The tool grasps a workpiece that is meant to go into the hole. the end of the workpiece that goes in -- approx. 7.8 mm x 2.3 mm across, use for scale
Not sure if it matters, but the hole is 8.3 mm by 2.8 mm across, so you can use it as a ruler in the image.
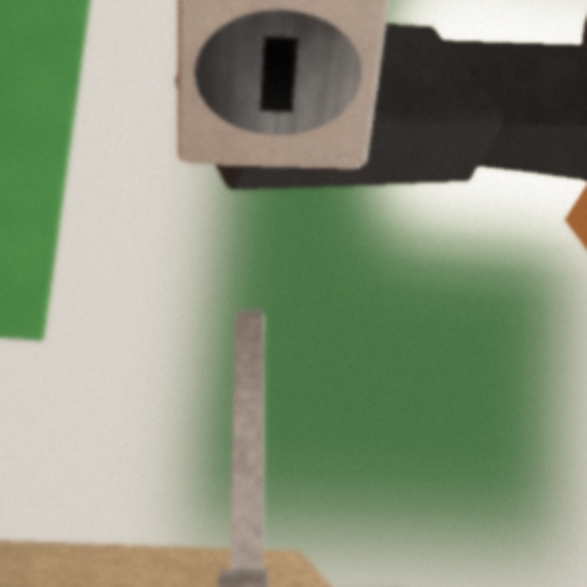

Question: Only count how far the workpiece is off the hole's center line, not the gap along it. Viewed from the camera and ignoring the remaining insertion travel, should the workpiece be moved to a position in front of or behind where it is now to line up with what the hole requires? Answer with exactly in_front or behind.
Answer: in_front
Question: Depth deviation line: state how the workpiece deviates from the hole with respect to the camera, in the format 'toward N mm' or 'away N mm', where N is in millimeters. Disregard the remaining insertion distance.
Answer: away 25 mm
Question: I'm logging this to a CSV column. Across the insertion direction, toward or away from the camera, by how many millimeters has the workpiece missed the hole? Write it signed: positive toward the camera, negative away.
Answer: -25
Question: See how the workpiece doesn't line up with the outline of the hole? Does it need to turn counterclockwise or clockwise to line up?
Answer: clockwise
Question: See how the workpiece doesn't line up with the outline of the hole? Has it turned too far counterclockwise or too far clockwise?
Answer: counterclockwise
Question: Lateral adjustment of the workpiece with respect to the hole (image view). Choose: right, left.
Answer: Right
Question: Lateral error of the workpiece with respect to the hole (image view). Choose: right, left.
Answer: Left
